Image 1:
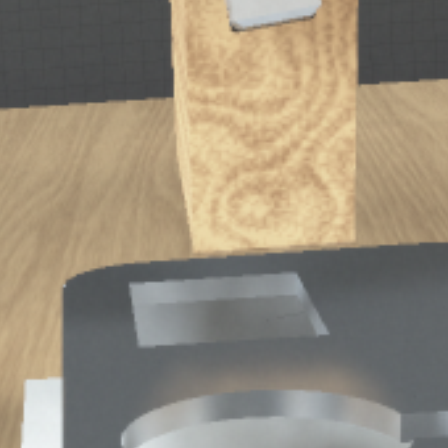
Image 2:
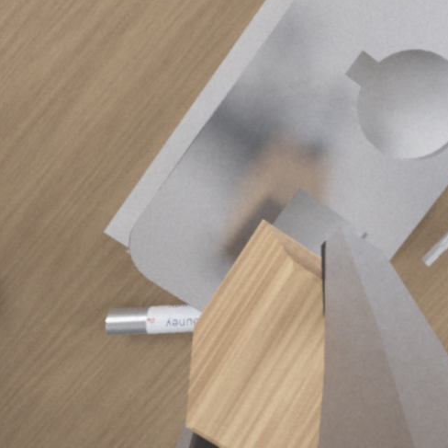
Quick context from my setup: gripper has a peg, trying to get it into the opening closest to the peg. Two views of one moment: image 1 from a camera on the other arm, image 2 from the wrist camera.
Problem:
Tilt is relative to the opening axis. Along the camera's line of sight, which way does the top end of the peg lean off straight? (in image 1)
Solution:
Toward the camera
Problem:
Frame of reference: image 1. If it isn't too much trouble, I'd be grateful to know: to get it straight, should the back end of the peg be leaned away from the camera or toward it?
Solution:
Away
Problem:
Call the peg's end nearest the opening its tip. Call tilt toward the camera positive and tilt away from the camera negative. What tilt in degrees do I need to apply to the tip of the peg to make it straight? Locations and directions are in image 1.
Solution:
+17°
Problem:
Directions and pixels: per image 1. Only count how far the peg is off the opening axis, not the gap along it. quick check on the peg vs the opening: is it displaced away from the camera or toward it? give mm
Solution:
away from the camera, 10.6 mm
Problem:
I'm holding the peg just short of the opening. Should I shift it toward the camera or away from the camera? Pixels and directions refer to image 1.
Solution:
I should shift it toward the camera.
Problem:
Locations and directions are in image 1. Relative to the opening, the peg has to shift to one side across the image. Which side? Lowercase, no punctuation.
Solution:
left
